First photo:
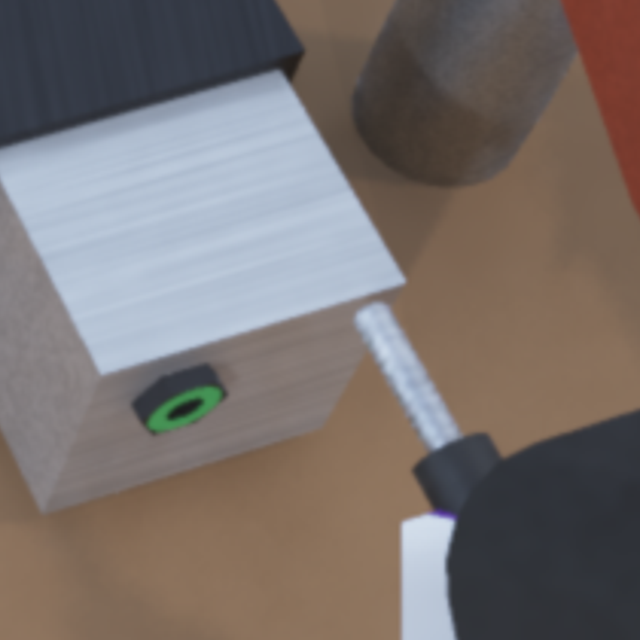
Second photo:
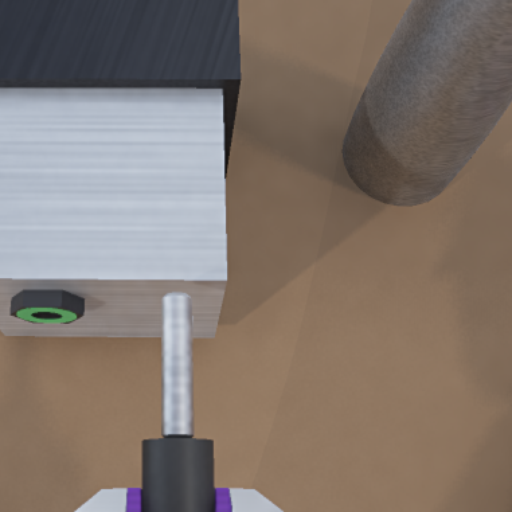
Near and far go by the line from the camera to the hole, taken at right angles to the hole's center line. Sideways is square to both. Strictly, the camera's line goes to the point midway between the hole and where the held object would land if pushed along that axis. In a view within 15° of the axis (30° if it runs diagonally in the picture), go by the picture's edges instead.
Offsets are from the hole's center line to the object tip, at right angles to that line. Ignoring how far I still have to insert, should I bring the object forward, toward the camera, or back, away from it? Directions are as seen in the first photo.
I should bring it back.

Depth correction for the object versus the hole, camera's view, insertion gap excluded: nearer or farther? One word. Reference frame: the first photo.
farther

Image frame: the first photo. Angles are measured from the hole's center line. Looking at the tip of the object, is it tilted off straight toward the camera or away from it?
Toward

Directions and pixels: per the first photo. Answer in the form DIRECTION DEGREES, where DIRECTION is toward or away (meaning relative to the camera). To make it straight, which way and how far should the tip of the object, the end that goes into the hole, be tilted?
away 2.1

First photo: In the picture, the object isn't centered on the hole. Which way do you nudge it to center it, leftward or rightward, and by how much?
Leftward, 22.1 mm
